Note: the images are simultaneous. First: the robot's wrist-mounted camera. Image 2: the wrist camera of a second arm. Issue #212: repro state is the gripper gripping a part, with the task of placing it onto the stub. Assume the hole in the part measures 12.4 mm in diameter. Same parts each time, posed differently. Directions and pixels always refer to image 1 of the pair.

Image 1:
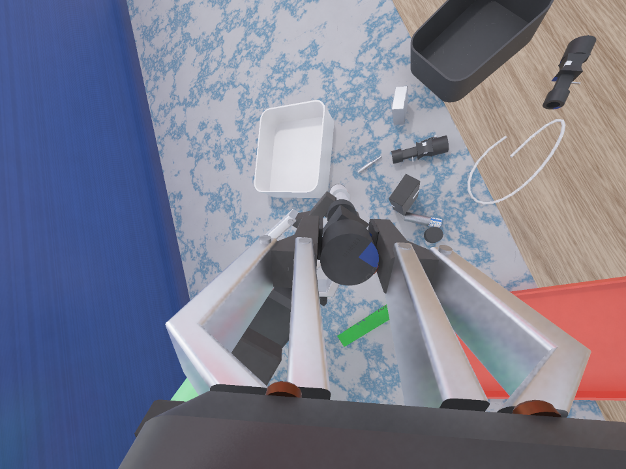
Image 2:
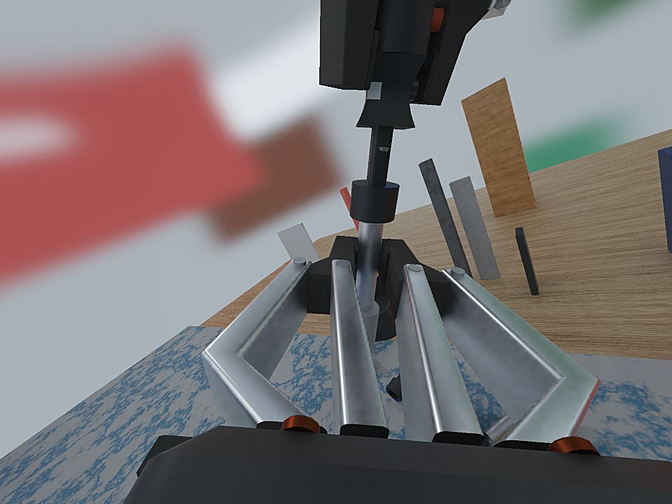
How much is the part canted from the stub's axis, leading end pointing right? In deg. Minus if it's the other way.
+1.4
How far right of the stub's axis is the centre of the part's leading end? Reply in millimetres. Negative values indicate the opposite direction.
-2

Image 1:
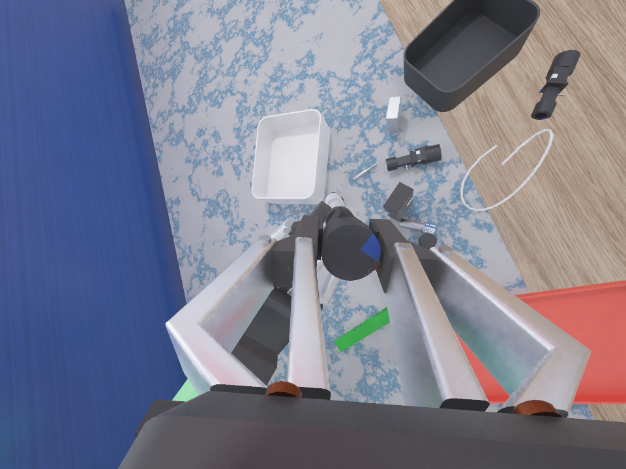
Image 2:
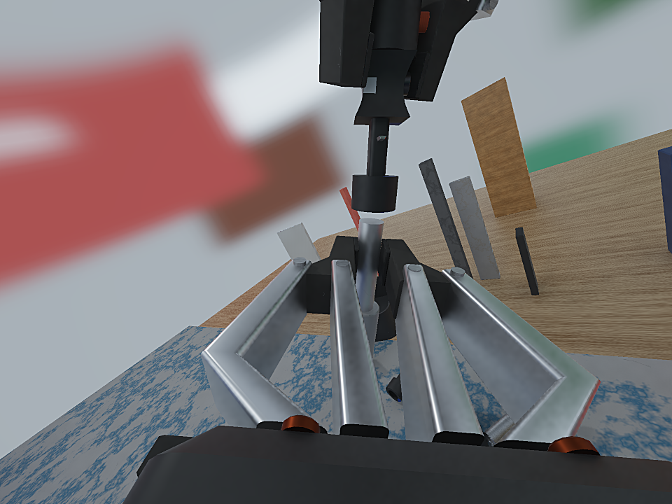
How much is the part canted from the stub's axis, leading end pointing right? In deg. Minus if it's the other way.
+0.5
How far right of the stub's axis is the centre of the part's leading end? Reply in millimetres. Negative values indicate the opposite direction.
0
